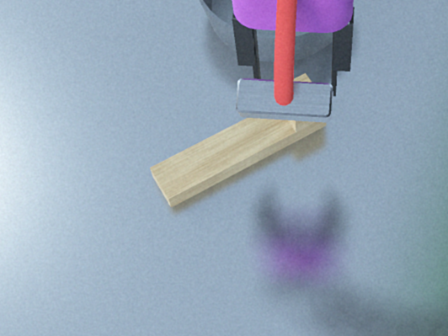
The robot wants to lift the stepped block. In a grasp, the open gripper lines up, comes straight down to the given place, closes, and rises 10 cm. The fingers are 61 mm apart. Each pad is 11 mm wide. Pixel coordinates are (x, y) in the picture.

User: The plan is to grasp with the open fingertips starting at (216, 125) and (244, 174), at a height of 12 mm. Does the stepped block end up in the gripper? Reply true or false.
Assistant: true
